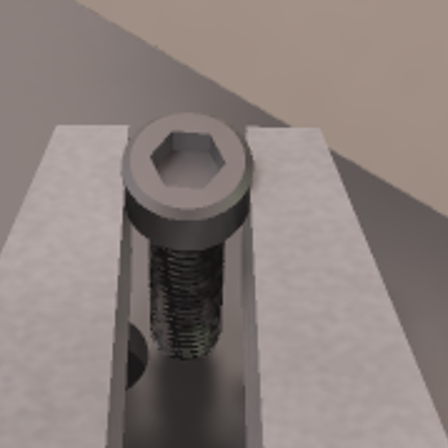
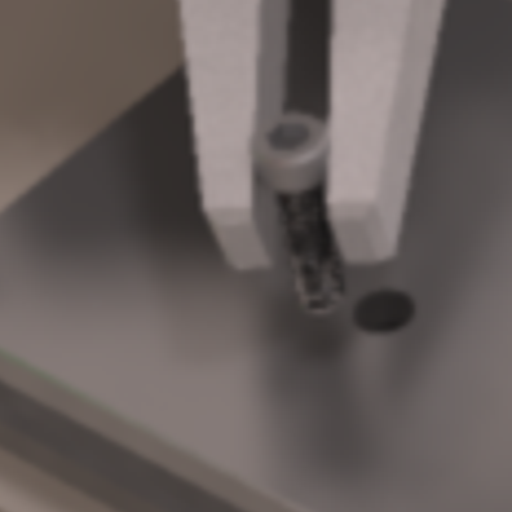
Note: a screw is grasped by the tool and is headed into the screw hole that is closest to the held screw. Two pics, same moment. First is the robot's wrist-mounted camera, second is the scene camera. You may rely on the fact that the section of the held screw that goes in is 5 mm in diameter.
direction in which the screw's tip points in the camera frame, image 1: [0.01, 0.55, 0.83]
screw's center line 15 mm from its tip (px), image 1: (187, 218)
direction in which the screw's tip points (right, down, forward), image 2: [0.06, 0.76, 0.65]

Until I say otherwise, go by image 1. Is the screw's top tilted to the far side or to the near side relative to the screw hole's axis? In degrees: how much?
0 degrees
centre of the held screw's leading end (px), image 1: (185, 331)
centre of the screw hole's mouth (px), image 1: (103, 355)

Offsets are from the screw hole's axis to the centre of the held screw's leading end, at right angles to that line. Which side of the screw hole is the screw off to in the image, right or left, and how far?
Right, 6 mm

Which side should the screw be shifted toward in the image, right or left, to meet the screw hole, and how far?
Left, 6 mm
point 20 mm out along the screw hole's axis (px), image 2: (355, 164)
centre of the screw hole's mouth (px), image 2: (383, 311)
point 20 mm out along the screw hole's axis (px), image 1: (90, 206)
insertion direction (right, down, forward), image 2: [0.06, 0.76, 0.65]
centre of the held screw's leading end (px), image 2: (321, 296)

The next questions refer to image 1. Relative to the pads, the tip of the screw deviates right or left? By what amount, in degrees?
0 degrees
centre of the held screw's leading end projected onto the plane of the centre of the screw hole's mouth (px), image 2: (325, 317)
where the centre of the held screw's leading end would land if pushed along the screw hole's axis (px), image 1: (185, 350)
